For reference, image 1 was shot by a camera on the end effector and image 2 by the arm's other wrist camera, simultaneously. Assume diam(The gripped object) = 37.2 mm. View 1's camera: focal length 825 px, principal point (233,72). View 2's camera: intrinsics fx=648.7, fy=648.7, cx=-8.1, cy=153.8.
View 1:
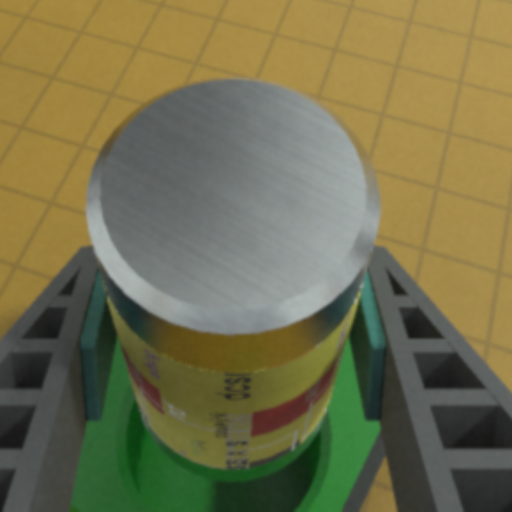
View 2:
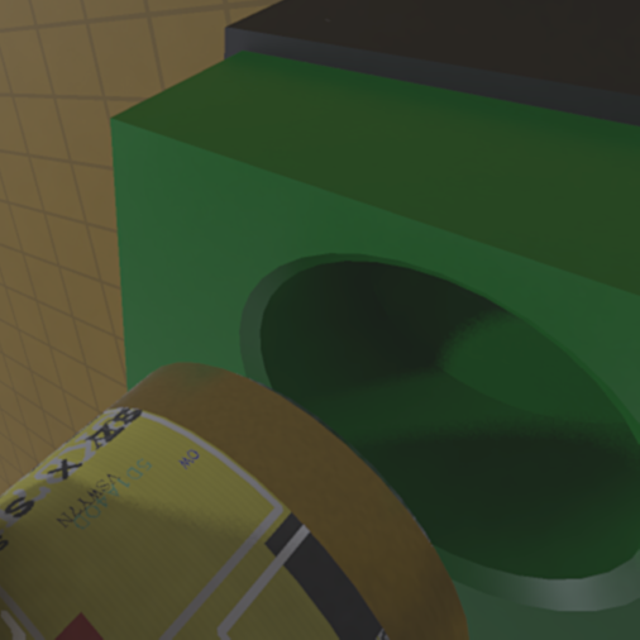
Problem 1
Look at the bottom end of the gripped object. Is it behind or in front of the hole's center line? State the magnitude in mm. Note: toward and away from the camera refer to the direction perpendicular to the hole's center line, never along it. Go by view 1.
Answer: behind, 4.1 mm

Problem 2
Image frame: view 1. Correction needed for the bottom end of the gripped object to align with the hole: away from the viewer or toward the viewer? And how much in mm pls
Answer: toward, 4.1 mm

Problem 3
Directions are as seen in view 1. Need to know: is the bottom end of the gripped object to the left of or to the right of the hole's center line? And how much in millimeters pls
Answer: right, 2.0 mm

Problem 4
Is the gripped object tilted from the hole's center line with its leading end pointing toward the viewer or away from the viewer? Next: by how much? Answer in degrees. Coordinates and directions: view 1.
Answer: 0 degrees

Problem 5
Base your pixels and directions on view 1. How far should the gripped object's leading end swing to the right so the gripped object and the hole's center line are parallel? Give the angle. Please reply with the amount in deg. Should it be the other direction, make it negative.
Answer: 0

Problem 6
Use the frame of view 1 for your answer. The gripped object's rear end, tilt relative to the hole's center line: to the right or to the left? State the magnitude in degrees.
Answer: 0 degrees
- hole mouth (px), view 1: (223,431)
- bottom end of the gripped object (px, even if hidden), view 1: (232,379)
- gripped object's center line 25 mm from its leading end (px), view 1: (233,329)
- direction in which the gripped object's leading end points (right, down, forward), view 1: [0.00, 0.63, 0.78]
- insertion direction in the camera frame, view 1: [0.00, 0.63, 0.78]
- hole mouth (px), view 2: (407,424)
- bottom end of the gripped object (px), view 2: (279,505)
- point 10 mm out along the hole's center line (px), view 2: (365,477)
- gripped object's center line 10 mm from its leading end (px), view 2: (223,568)
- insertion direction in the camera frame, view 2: [0.78, -0.38, 0.49]
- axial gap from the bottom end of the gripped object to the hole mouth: 19.2 mm
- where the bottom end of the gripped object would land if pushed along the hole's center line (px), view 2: (367,405)
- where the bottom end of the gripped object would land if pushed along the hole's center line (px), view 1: (232,410)

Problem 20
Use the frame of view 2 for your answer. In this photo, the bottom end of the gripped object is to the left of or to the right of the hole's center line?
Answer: left

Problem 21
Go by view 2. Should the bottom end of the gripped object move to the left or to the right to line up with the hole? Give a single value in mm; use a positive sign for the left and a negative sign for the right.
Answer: -4.2
